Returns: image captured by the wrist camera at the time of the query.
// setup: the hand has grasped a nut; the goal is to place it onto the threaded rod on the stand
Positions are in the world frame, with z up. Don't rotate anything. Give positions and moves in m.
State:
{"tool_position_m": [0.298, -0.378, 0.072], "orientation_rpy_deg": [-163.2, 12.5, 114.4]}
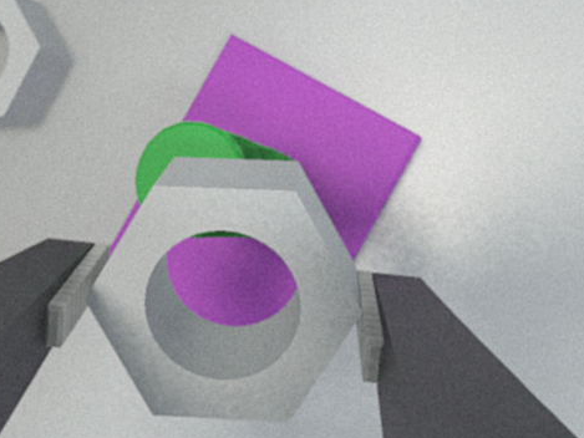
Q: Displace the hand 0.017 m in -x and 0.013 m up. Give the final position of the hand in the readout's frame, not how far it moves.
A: [0.281, -0.378, 0.085]
